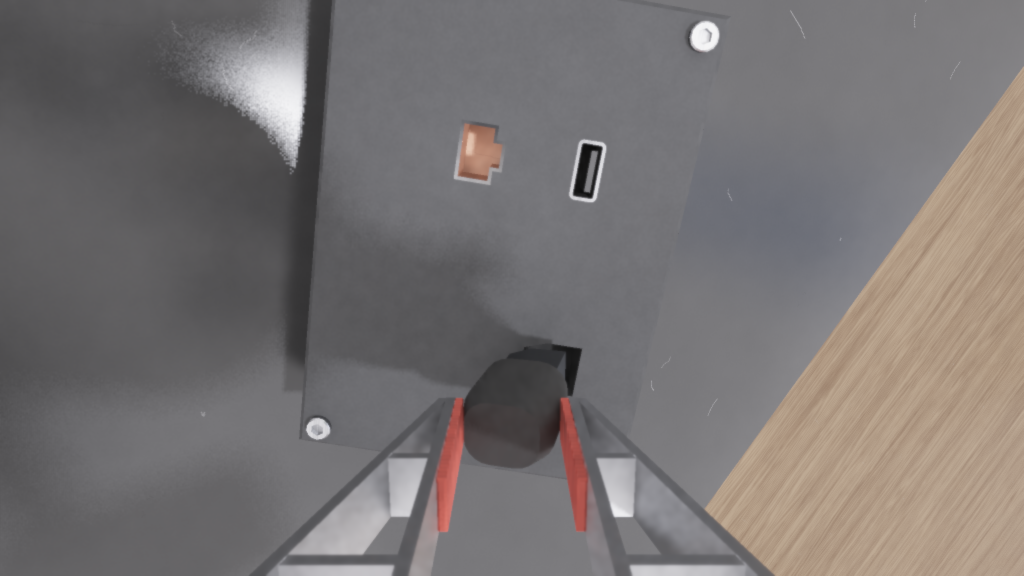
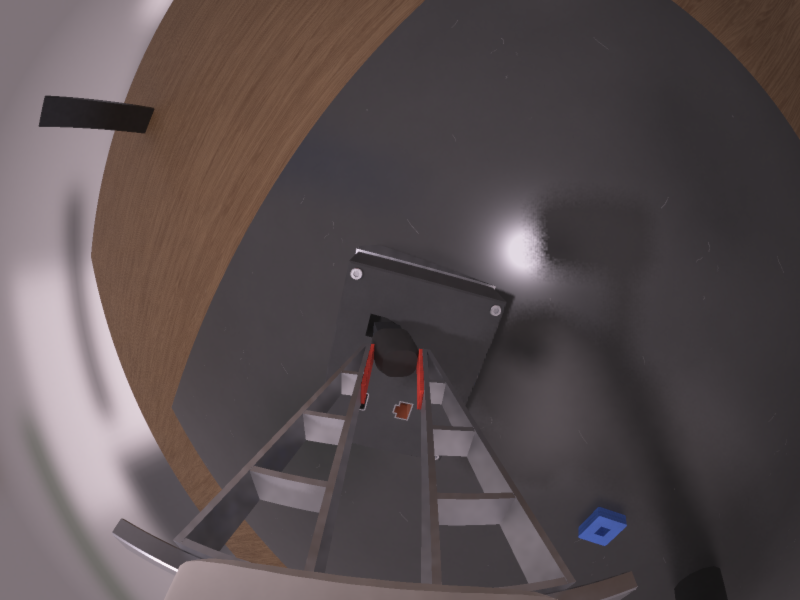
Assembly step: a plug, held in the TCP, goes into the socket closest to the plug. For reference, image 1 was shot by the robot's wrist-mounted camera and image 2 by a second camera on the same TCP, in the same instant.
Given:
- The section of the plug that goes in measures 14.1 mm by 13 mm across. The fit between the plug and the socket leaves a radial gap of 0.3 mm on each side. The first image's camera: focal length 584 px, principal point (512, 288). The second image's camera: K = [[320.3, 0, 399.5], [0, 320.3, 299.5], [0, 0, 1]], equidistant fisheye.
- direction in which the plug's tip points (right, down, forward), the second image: [-0.22, -0.32, 0.92]
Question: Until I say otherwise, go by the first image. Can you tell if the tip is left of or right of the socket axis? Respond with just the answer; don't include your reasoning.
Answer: left
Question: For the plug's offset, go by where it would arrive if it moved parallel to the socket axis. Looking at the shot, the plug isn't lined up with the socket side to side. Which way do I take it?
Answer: Right
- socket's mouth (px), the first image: (549, 368)
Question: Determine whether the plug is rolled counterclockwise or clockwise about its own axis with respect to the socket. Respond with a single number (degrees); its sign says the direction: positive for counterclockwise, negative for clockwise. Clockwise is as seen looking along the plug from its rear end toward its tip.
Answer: 9
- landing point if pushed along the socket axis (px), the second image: (386, 329)
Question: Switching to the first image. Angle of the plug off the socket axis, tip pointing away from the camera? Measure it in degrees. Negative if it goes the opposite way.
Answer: 2
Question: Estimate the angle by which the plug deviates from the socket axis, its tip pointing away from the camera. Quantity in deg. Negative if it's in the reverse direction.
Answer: 2
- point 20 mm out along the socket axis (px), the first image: (553, 403)
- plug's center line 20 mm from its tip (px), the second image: (393, 350)
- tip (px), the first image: (537, 372)
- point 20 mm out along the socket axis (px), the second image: (377, 343)
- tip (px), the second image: (386, 332)
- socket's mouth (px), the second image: (381, 328)
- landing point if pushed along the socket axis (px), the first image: (536, 366)
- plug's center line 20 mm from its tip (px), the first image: (517, 407)
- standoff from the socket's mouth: 4.3 mm
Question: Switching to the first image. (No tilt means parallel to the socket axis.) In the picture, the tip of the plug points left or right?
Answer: right
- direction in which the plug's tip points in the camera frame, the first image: [0.26, -0.24, 0.94]
